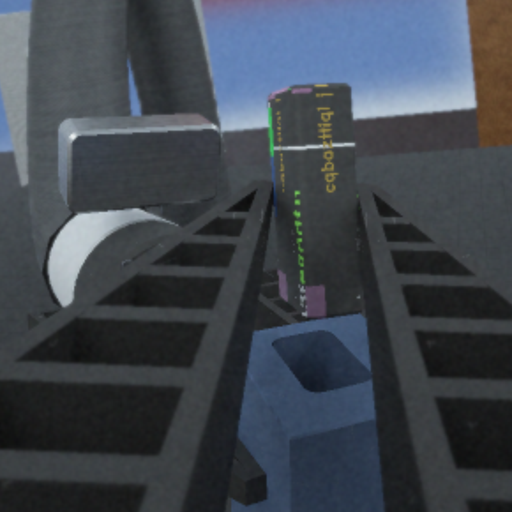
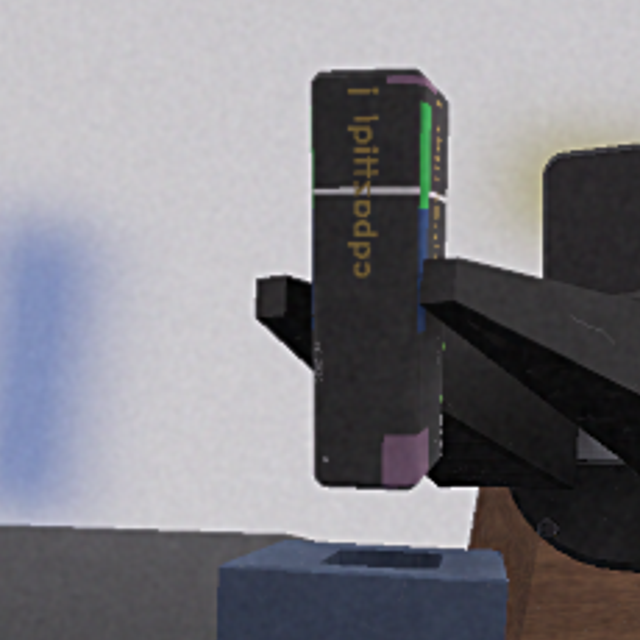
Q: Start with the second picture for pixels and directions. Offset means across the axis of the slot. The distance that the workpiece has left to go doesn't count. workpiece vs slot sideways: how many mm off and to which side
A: 1.2 mm, left

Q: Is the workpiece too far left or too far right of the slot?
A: left

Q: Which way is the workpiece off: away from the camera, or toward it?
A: toward

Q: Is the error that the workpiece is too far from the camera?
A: No

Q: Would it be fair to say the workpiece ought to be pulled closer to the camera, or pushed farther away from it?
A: pushed

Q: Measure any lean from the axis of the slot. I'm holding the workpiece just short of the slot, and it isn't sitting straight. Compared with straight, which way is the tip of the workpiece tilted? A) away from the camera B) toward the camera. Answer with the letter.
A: A

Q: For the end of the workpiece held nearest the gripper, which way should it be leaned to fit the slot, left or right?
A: right

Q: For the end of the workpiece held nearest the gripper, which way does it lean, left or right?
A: left

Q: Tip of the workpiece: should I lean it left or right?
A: Left.
